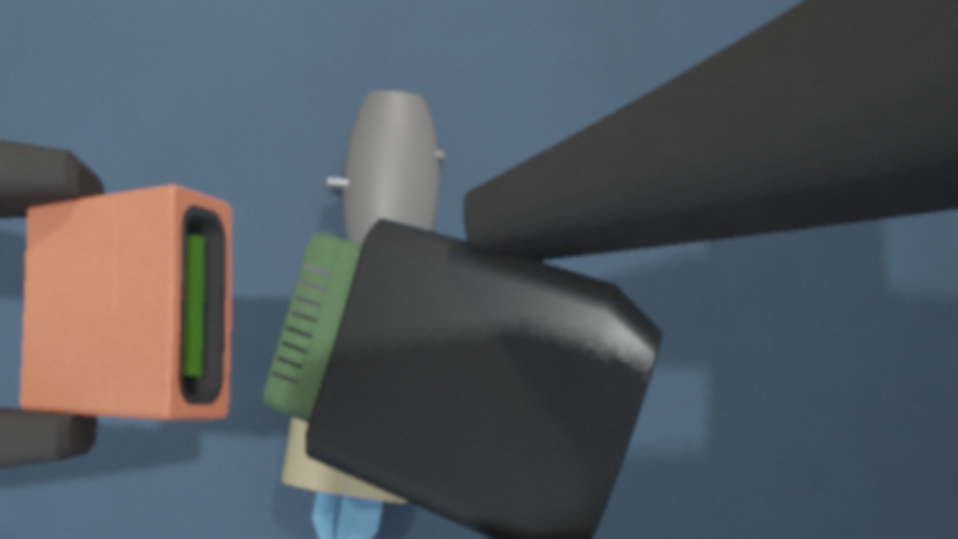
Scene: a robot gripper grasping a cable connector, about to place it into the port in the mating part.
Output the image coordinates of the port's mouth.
[203, 305]
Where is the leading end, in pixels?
[298, 320]
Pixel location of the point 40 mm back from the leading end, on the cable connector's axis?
[617, 436]
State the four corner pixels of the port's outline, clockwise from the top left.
[186, 210], [221, 221], [218, 396], [182, 396]
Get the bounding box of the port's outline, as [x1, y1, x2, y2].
[182, 210, 221, 396]
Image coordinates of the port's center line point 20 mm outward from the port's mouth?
[355, 298]
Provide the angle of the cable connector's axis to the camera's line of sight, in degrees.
64.4°
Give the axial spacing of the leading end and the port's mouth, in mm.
10.3 mm
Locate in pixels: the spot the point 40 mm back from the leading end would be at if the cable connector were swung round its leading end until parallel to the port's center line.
[636, 308]
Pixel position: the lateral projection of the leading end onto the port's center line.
[278, 302]
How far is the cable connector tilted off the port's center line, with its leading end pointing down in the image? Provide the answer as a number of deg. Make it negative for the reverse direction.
-18.1
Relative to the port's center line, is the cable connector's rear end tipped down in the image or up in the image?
Down
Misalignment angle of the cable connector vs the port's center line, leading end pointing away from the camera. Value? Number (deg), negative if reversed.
+0.6
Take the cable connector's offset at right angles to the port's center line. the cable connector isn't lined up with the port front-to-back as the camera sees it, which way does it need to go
forward, toward the camera
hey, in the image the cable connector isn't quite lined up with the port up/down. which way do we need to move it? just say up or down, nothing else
up
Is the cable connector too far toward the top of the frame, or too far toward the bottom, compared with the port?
Too far toward the bottom
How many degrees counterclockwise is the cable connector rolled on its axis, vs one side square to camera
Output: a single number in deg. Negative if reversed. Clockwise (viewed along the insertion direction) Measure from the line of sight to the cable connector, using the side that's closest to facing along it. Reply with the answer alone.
+4.0
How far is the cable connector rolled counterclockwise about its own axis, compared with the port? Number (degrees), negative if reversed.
0.0
